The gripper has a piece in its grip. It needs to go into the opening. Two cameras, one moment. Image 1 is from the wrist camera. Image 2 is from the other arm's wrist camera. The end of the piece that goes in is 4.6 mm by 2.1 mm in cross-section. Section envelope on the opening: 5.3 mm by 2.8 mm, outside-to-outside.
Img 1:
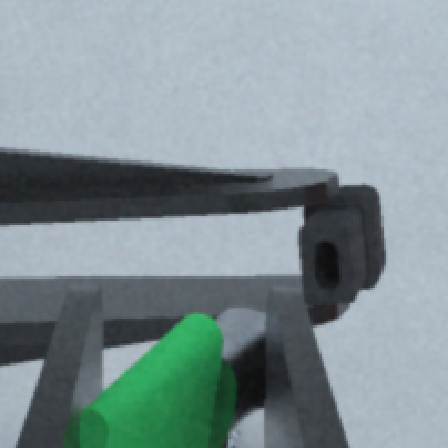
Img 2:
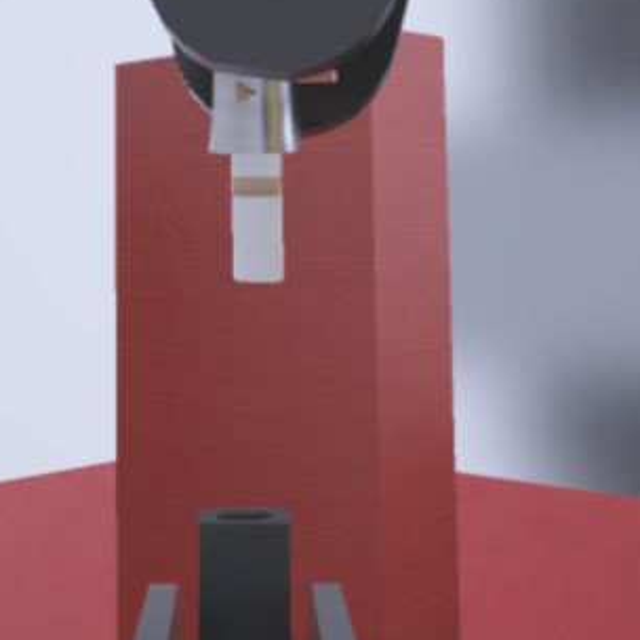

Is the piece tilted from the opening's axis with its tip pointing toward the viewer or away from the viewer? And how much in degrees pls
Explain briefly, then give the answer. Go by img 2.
If it were straight, the piece would be seen about 88° from end-on
It's seen about 77° from end-on
Its tail end leans 88 - 77 = 11° toward the viewer, so its tip points away from the viewer
Answer: 11° away
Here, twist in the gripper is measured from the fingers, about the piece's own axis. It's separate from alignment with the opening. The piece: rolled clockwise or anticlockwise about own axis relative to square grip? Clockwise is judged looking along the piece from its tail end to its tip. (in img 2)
Clockwise
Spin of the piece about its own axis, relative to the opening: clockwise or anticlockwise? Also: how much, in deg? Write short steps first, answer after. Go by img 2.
Across its tip, its midline runs from (234, 278) to (282, 280)
Matched to the opening, that would run from (234, 279) to (283, 278)
So it's rolled about 15° clockwise
Answer: 15° clockwise
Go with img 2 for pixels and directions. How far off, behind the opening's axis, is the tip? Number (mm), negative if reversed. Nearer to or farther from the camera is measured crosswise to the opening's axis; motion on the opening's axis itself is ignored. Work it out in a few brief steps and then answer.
Img 2: tip at (258, 279), opening at (244, 515)
Img 1: tip at (292, 326), opening at (326, 266)
Let g be the gap along the axis, d the offset away from img 2's camera, and s the offset to the right in img 2
s ≈ 1.5 mm
In img 2 it looks 20.8 mm out along the axis: 0.98 g + 0.22 d = 20.8
In img 1 it looks 0.4 mm across the axis (right is positive): 0.79 d + 0.62 s = 0.4
Solving: g = 21.4 mm, d = -0.7 mm
Answer: -0.7
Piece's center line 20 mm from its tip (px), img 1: (214, 380)
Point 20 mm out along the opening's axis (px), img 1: (299, 306)
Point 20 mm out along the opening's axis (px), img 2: (242, 295)
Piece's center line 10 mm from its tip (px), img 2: (256, 172)
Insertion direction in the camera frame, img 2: [0.01, 1.00, -0.09]
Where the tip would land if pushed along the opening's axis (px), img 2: (260, 517)
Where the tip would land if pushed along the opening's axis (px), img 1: (322, 279)
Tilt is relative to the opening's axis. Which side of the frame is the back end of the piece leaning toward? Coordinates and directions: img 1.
Left
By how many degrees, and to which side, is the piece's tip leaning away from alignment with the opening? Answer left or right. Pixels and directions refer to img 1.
10 degrees, right
